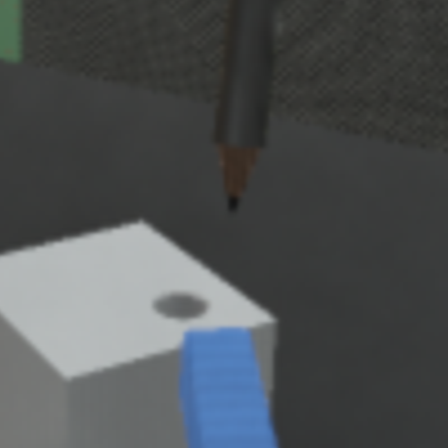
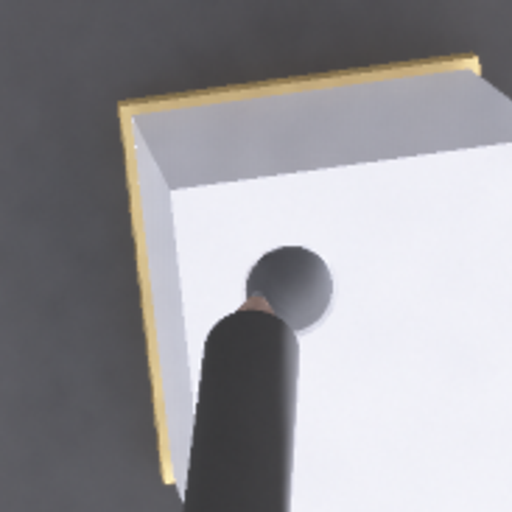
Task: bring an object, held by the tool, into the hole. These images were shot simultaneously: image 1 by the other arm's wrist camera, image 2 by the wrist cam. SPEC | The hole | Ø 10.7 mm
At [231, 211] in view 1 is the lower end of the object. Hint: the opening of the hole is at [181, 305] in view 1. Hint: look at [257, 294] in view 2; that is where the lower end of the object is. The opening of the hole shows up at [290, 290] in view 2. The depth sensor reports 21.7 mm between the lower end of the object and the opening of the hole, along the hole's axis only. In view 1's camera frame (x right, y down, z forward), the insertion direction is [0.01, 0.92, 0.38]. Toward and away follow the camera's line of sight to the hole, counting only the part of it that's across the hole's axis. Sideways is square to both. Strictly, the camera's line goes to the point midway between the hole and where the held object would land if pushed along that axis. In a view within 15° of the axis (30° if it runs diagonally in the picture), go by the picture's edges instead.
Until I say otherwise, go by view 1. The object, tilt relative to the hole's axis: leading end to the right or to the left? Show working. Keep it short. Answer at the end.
Leading end at [231, 211]
30 mm back along its center line: [248, 56]
If it were straight, that would be at [237, 63]
The difference has a component of 11.8 px to the right
At about 5.39 px/mm, that's 11.8 / 5.39 = 2.2 mm
Its rear end leans asin(2.2 / 30) = 4° that way, so its leading end points to the left
Answer: Left

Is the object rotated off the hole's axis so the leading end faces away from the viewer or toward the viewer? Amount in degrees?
16° toward

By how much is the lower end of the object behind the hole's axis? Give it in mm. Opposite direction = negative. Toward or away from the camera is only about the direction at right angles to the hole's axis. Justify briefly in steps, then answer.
View 1: leading end at [231, 211], hole at [181, 305]
View 2: leading end at [257, 294], hole at [290, 290]
Let g be the gap along the axis, d the offset away from view 1's camera, and s the offset to the right in view 1
s ≈ 9.3 mm
In view 1 it looks 18.2 mm out along the axis: 0.88 g + 0.47 d - 0.01 s = 18.2
In view 2 it looks -3.3 mm across the axis (right is positive): -0.86 d - 0.51 s = -3.3
Solving: g = 21.7 mm, d = -1.7 mm
Answer: -1.7
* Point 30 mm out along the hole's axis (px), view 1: [184, 167]
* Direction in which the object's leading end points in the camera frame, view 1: [-0.09, 0.99, 0.12]
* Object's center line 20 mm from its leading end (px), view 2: [248, 385]
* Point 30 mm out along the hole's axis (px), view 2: [336, 365]
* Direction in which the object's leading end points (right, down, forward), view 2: [0.08, -0.63, 0.77]
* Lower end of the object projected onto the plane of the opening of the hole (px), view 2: [229, 245]
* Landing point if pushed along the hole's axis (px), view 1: [228, 311]

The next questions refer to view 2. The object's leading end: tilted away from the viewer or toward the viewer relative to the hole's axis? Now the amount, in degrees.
5° toward
